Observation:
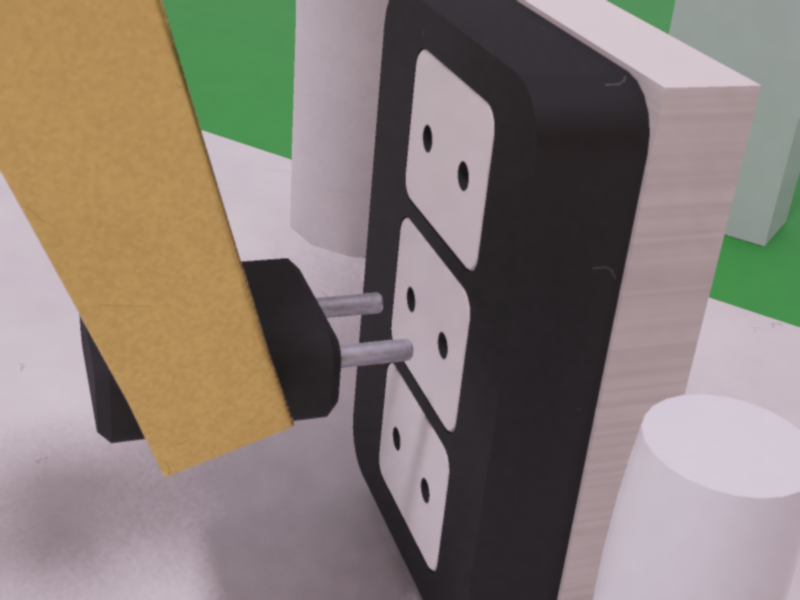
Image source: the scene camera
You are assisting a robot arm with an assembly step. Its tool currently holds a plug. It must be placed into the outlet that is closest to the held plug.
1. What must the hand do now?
It's lined up and straight, so push it straight in.

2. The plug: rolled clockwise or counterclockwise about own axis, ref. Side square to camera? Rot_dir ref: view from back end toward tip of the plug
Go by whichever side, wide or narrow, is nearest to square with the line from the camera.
clockwise
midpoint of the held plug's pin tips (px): (395, 325)
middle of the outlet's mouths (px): (426, 321)
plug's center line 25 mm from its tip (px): (273, 336)
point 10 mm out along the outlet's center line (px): (379, 326)
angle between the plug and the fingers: 71.9 degrees
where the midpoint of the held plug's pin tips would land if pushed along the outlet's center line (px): (426, 322)
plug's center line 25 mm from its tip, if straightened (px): (273, 336)
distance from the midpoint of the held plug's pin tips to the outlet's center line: 0 mm
